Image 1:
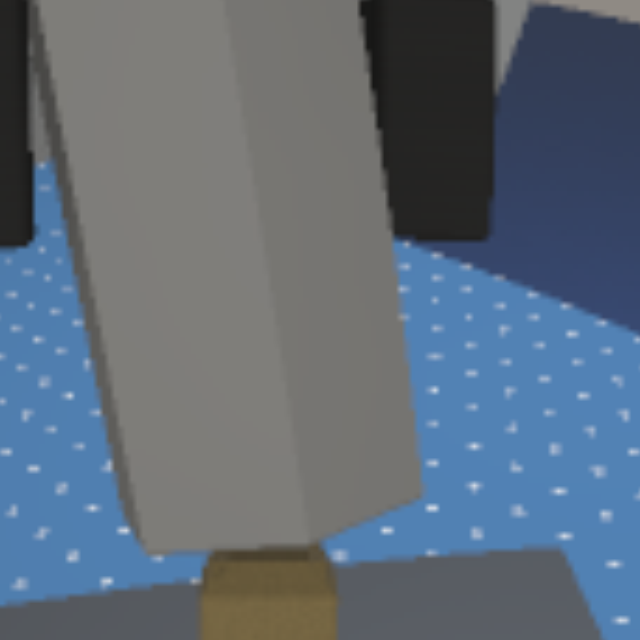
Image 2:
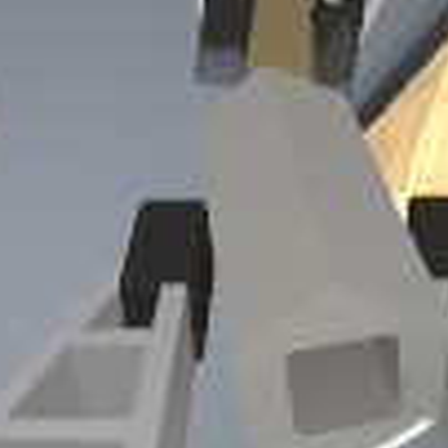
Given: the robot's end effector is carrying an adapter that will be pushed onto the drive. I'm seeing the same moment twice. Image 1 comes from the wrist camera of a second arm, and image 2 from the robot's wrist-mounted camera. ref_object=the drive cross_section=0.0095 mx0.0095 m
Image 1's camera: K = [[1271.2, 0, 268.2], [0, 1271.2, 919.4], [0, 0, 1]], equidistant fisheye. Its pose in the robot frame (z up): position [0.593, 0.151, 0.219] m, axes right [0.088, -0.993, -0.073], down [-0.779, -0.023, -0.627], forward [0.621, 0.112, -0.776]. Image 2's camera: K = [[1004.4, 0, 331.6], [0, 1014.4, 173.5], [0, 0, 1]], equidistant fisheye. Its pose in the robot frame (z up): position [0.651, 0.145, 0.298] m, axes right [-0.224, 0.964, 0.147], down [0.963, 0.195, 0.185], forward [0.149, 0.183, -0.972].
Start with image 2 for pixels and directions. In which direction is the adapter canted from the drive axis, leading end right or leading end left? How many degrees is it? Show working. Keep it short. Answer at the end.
Leading end at [274, 143]
30 mm back along its center line: [311, 273]
If it were straight, that would be at [267, 272]
The difference has a component of 44.0 px right
At about 9.77 px/mm, that's 44.0 / 9.77 = 4.5 mm
Its tail end leans asin(4.5 / 30) = 9° that way, so its leading end points left
Final answer: 9 degrees left

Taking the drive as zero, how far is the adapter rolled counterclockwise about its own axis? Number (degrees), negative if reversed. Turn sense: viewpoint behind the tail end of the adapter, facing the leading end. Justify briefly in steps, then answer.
Across its leading end, its midline runs from [200, 155] to [347, 131]
Matched to the drive, that would run from [199, 138] to [346, 147]
So it's rolled about 14° counterclockwise
Final answer: 14

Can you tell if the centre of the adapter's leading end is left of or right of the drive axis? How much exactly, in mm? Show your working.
Leading end at [274, 143], drive at [274, 132]
Gap along the axis ≈ 3.2 mm
Pushed straight on, it lands at [274, 132]
Its miss has a component of 0.3 px right
Scale that way ≈ 7.62 px/mm
Offset = 0.3 / 7.62 = 0.0 mm
Final answer: 0.0 mm

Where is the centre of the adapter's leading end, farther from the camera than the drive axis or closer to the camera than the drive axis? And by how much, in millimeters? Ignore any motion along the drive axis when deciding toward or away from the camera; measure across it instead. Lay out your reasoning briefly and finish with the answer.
Image 2: leading end at [274, 143], drive at [274, 132]
Image 1: leading end at [268, 507], drive at [268, 550]
Let g be the gap along the axis, d the offset away from image 2's camera, and s the offset to the right in image 2
s ≈ 0.0 mm
In image 2 it looks 1.3 mm out along the axis: 0.43 g + 0.9 d = 1.3
In image 1 it looks 3.0 mm out along the axis: 0.96 g + 0.29 d - 0.02 s = 3.0
Solving: g = 3.1 mm, d = -0.1 mm
Final answer: 0.1 mm closer

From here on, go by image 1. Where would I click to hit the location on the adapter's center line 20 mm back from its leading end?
[221, 225]

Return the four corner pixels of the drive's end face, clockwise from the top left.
[215, 535], [321, 535], [326, 567], [211, 567]

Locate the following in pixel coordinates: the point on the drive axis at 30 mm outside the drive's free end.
[268, 122]

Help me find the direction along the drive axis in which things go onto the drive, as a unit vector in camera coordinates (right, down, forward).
[0.00, 0.83, 0.55]

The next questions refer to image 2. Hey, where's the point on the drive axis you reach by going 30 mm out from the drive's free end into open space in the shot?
[268, 256]

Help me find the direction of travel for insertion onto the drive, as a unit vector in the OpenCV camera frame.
[-0.03, -0.46, 0.89]

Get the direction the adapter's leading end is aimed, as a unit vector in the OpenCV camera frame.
[-0.18, -0.47, 0.87]

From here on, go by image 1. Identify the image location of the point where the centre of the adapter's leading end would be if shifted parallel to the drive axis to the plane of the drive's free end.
[268, 550]
